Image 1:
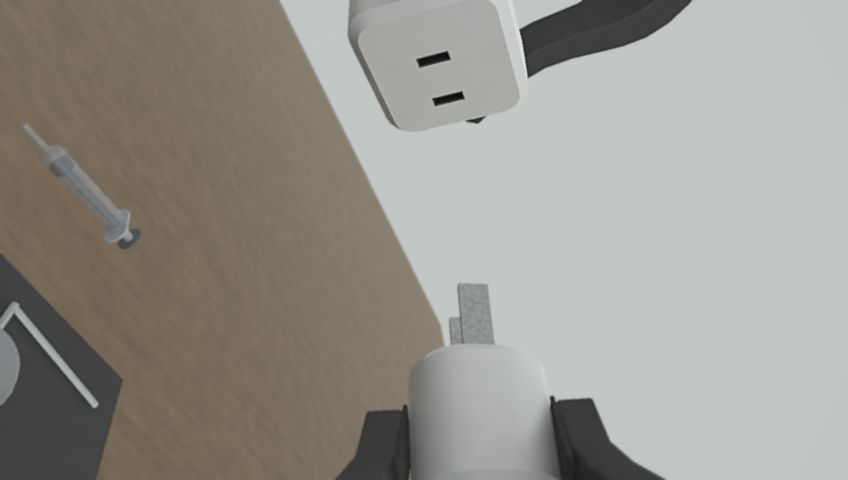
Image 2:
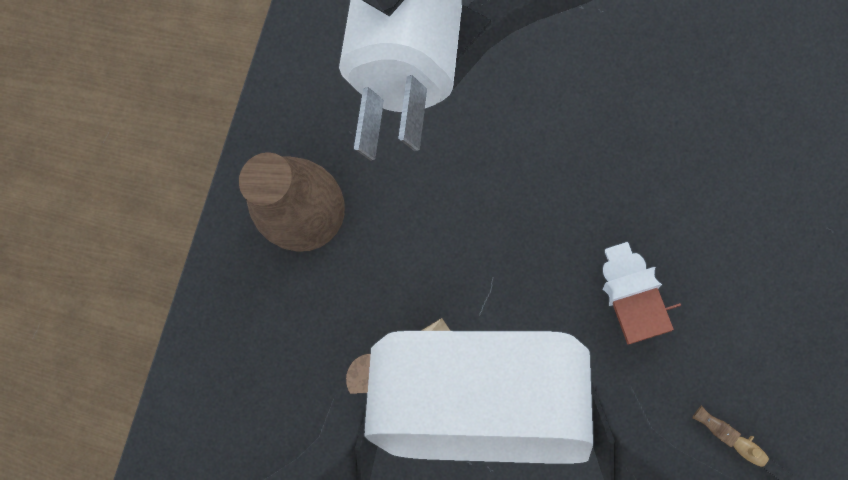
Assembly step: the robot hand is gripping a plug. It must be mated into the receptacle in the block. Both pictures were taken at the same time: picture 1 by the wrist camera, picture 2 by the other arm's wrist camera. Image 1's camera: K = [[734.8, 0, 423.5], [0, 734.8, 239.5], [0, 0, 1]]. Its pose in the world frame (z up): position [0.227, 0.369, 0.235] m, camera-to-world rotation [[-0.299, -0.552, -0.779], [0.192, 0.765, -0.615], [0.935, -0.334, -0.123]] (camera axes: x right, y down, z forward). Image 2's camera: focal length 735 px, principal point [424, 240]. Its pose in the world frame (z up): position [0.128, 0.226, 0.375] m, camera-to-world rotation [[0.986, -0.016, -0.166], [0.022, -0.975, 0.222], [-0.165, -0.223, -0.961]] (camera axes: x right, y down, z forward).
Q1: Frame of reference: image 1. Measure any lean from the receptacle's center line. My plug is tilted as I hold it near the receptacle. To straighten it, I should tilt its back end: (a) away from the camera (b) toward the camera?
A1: a

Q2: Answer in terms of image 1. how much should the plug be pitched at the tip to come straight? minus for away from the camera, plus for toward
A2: +4°

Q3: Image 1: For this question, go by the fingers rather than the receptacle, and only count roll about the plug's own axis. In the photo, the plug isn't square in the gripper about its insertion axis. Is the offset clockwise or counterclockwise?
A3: Clockwise

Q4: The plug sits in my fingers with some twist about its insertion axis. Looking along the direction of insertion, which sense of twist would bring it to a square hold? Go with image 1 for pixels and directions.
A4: Counterclockwise

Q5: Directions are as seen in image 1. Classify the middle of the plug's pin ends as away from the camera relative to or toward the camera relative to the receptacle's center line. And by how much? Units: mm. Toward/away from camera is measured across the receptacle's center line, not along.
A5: Away, 21.0 mm

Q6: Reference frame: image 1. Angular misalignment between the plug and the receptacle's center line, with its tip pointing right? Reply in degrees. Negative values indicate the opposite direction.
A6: -1

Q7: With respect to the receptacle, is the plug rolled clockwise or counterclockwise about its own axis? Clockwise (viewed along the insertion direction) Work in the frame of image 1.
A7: Clockwise

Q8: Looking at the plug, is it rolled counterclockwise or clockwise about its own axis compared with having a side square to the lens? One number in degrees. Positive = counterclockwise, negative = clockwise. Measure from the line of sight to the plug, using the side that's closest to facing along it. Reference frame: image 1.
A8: -12
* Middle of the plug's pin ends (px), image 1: [467, 301]
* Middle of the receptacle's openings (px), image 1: [441, 79]
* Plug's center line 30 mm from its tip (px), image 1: [479, 429]
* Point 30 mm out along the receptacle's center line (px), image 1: [446, 177]
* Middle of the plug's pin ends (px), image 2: [386, 150]
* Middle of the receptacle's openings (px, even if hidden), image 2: [472, 354]
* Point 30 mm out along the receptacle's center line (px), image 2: [475, 215]
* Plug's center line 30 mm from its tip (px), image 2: [401, 40]
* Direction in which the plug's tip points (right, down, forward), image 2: [-0.11, 0.93, -0.34]
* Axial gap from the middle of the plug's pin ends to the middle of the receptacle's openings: 47.9 mm
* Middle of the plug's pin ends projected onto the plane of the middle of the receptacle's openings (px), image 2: [369, 356]
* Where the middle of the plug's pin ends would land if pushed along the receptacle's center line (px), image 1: [456, 141]

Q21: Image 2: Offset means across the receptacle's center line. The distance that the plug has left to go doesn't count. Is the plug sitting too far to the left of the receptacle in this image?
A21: Yes

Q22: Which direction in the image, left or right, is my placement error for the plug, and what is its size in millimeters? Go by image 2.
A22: Left, 20.4 mm

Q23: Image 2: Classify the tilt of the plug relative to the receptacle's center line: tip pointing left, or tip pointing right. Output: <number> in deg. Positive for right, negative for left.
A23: -3
